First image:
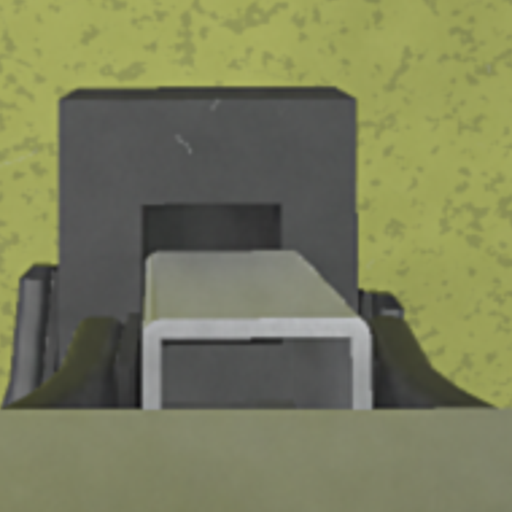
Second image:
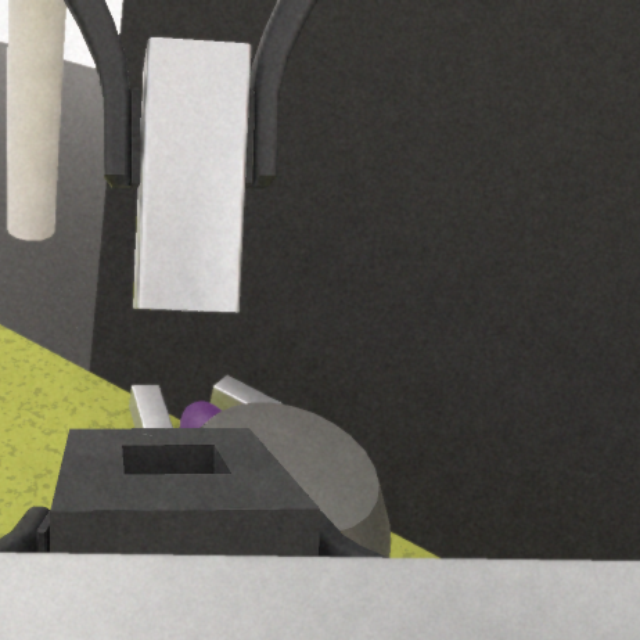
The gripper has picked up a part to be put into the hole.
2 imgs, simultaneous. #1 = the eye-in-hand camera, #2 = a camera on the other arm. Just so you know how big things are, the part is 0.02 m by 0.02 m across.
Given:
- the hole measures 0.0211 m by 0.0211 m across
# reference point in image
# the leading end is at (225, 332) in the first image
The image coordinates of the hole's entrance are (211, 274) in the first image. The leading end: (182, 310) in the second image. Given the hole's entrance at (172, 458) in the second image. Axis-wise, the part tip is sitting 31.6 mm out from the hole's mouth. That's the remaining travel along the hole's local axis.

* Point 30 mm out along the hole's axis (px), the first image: (213, 322)
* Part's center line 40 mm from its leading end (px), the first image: (248, 407)
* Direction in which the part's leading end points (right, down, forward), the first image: [-0.03, 0.12, 0.99]
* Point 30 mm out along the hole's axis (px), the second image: (174, 317)
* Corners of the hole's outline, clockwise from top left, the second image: (121, 445), (214, 444), (231, 473), (124, 474)
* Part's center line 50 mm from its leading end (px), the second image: (193, 65)
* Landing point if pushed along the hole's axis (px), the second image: (180, 459)
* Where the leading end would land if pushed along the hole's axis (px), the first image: (222, 280)
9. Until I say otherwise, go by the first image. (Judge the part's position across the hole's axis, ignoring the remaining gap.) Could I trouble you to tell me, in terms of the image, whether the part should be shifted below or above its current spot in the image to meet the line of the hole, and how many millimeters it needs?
Above, 0.8 mm
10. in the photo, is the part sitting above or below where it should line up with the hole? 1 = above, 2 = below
2
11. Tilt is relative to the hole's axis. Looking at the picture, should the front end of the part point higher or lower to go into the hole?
higher
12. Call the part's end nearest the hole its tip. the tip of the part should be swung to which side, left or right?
right
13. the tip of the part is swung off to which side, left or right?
left
